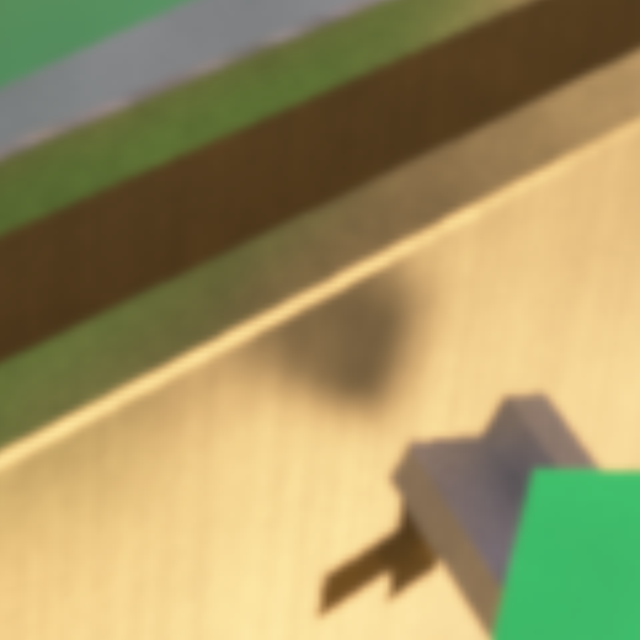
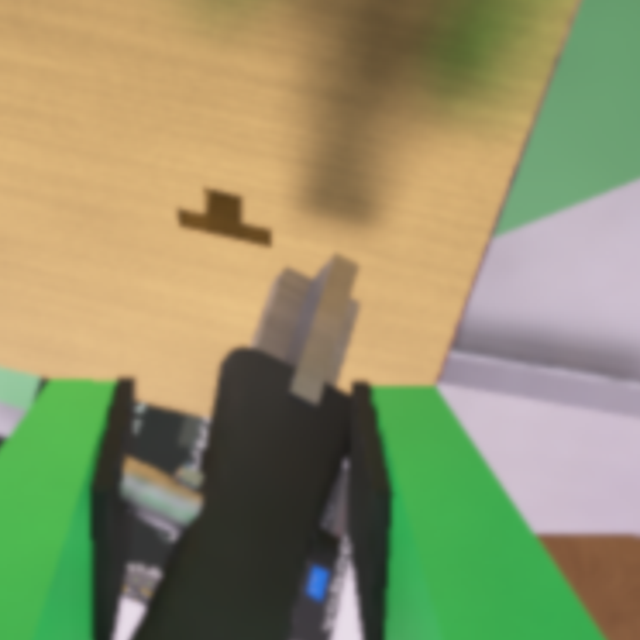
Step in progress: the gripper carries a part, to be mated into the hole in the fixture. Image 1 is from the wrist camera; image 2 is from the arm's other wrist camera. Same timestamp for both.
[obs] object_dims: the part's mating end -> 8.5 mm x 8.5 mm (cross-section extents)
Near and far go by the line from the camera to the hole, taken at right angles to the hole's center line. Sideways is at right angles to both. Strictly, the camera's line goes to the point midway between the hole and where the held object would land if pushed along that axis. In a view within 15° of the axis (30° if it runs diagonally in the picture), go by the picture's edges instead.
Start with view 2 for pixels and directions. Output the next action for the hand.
Swing the part's rear end 3 deg right and 11 deg to the far side, pivoting on its tip. Twist it 20 deg counterclockwise, as seen from its rear end. Move the part 11.5 mm left. Then guide it straight in.
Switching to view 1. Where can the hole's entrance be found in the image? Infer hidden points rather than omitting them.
(384, 555)
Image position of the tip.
(455, 451)
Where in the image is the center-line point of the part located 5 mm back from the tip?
(499, 518)
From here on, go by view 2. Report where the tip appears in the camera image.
(329, 278)
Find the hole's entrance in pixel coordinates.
(223, 215)
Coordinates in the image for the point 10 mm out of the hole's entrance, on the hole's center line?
(196, 306)
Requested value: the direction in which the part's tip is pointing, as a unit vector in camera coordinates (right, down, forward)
[0.28, -0.75, 0.60]
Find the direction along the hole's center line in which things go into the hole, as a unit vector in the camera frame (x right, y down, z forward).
[0.25, -0.87, 0.43]
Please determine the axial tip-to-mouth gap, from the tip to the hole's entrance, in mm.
3.6 mm
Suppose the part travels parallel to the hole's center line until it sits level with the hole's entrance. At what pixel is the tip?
(337, 245)
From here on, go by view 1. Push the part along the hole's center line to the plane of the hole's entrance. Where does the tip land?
(414, 412)
